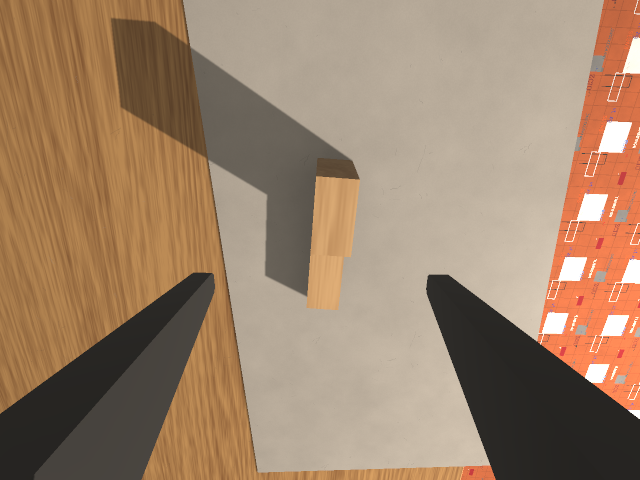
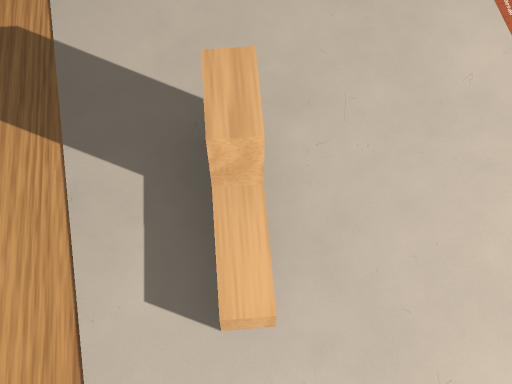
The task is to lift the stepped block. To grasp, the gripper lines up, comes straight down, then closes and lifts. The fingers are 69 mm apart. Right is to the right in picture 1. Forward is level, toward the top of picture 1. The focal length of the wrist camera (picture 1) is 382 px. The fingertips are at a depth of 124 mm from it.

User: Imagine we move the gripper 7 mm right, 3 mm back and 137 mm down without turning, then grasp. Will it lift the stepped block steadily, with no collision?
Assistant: Yes.

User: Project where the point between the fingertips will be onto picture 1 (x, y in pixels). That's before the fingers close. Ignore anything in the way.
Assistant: (331, 187)

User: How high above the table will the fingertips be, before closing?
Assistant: 33 mm
